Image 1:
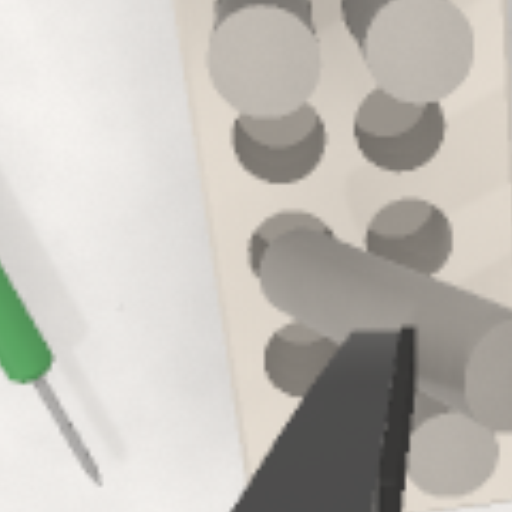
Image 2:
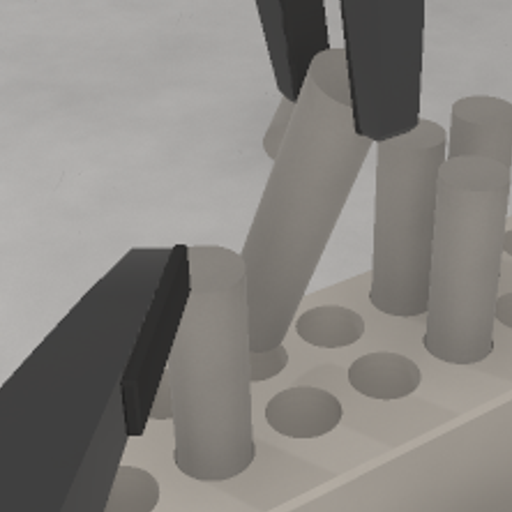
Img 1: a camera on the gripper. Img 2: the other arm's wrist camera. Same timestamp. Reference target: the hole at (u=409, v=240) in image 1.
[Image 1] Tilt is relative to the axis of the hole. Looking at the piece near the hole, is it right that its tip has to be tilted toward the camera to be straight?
Yes
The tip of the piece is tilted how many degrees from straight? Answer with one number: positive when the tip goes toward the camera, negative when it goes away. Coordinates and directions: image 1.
-3°
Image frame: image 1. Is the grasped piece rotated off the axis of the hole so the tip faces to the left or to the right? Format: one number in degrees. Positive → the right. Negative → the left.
-22
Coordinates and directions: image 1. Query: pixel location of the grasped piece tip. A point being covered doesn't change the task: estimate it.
(300, 271)
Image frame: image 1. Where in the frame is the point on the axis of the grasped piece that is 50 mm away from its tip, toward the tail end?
(414, 326)
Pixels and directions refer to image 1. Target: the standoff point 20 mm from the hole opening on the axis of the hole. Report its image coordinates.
(420, 272)
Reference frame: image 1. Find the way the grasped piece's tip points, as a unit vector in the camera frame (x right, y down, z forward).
[-0.51, -0.22, 0.83]
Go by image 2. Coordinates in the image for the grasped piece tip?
(252, 323)
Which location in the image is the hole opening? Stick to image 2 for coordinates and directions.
(303, 411)
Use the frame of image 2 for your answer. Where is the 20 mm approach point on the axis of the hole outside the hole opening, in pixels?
(303, 346)
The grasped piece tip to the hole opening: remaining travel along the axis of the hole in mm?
11.8 mm
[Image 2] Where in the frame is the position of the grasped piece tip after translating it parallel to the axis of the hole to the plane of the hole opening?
(253, 360)
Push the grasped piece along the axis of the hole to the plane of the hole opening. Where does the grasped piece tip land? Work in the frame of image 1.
(298, 252)
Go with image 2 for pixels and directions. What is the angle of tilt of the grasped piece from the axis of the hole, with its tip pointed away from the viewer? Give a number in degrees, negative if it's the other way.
16
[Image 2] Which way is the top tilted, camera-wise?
Toward the camera.
